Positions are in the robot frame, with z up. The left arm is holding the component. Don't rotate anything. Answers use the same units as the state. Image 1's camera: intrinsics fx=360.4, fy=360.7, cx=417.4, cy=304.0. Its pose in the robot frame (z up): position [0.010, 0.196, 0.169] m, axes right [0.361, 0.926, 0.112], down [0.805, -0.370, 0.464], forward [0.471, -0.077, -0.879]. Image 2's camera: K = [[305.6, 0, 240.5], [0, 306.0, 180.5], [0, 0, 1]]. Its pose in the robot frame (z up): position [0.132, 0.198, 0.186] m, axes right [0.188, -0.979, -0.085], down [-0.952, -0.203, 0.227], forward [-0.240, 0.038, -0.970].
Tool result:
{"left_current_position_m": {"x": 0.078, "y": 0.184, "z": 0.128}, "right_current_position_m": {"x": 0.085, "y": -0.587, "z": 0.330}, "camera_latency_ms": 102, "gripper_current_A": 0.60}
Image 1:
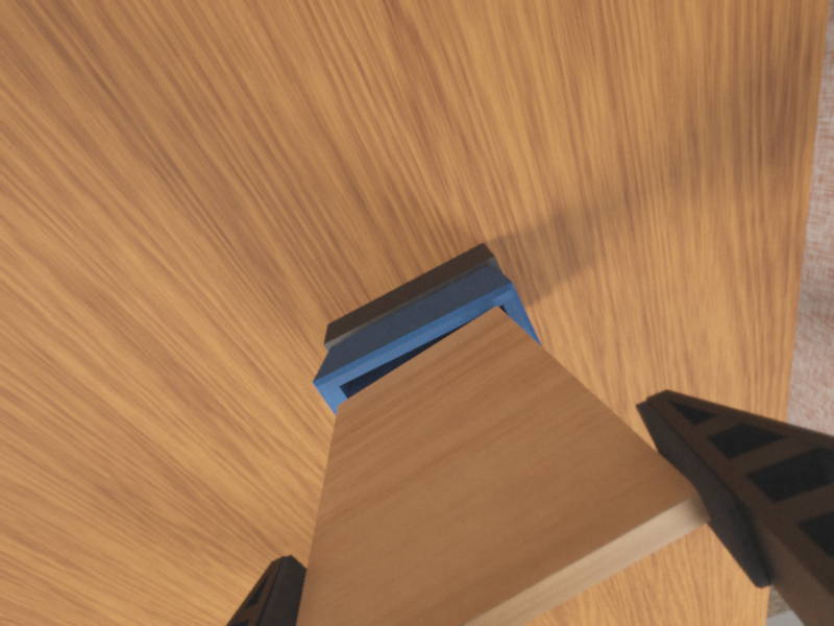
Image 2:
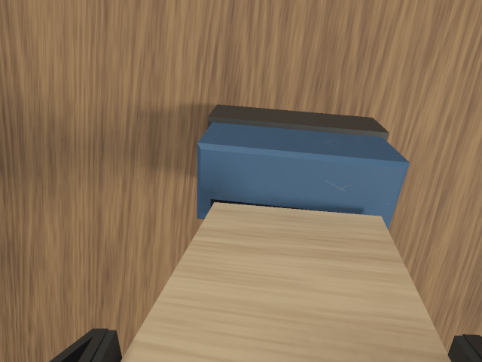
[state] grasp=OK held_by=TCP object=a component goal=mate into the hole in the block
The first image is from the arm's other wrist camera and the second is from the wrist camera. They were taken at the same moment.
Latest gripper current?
0.60 A
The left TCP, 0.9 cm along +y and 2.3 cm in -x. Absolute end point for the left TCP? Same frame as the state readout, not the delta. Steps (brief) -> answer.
Now at {"x": 0.078, "y": 0.184, "z": 0.128}
Move by {"x": -0.023, "y": 0.009, "z": 0.000}
x: 0.078 - 0.023 = 0.055
y: 0.184 + 0.009 = 0.193
z: 0.128 + 0.000 = 0.128
Answer: {"x": 0.055, "y": 0.193, "z": 0.128}
